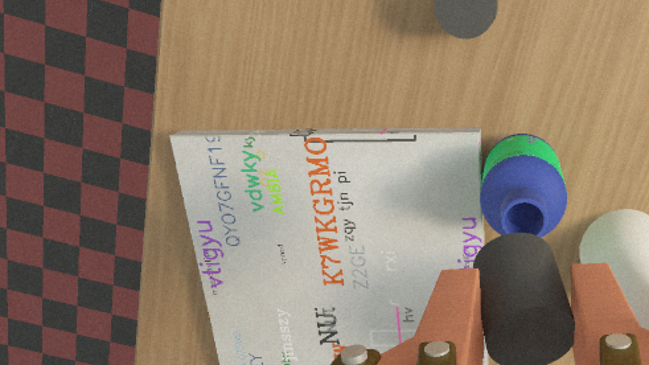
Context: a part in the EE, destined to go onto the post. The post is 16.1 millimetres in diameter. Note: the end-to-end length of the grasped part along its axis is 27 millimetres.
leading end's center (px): (513, 263)
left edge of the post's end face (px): (500, 221)
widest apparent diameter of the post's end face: 47 px
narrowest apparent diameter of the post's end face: 44 px
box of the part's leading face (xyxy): [472, 231, 553, 292]
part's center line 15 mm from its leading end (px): (523, 303)
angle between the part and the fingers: 21°
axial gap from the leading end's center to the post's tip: 44.4 mm
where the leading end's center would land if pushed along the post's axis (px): (513, 210)
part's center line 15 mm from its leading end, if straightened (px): (513, 287)

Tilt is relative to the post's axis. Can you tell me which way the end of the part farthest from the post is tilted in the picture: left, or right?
Right

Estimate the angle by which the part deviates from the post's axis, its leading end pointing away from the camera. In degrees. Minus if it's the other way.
-19

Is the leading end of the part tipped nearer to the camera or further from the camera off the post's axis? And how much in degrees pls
19° nearer

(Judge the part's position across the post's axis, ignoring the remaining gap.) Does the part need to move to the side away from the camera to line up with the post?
Yes
